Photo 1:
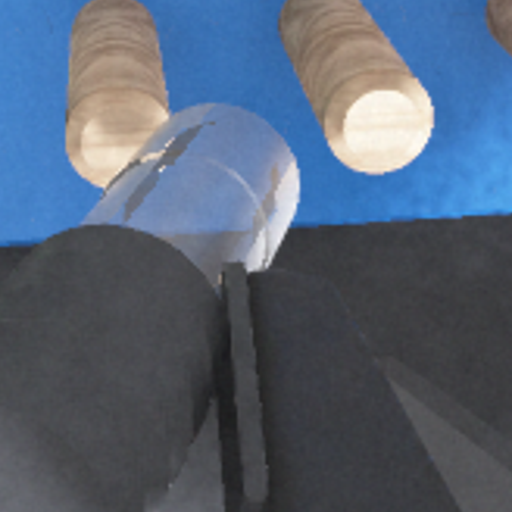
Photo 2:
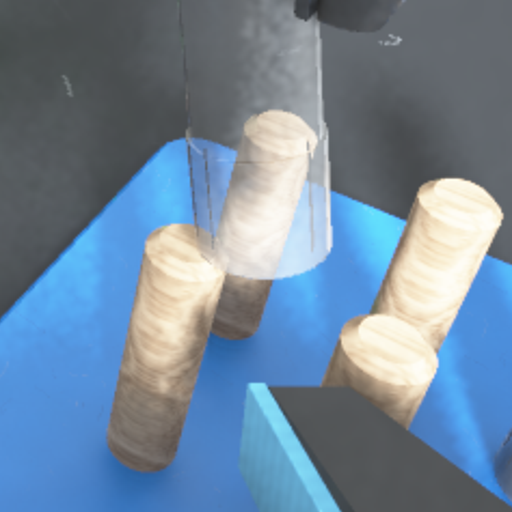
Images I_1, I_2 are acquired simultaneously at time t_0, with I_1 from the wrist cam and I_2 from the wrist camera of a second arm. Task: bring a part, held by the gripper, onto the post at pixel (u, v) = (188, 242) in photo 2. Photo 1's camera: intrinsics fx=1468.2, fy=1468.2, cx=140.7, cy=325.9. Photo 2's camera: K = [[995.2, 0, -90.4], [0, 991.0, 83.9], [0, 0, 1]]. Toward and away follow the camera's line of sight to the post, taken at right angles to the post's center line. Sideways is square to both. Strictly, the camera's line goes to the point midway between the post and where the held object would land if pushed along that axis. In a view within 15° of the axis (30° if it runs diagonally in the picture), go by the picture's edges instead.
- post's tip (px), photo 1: (119, 144)
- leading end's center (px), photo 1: (219, 181)
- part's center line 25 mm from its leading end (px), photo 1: (140, 297)
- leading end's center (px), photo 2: (262, 243)
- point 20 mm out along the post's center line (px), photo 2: (222, 100)
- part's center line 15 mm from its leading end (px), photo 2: (254, 116)
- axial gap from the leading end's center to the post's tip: 6.2 mm
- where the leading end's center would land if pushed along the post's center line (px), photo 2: (250, 284)
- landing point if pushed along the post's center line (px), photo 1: (213, 157)
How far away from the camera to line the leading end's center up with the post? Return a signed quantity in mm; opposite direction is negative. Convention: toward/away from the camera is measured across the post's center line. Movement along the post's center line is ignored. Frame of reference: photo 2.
3.7
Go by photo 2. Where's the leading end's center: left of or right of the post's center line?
right
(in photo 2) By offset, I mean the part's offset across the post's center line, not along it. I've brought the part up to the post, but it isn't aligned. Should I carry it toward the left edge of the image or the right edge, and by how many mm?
The left edge, 7.3 mm
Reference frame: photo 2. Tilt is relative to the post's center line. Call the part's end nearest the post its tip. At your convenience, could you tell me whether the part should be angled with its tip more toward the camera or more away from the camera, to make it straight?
Away
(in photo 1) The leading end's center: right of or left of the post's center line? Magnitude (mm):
7.8 mm right
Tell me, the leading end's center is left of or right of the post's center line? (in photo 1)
right
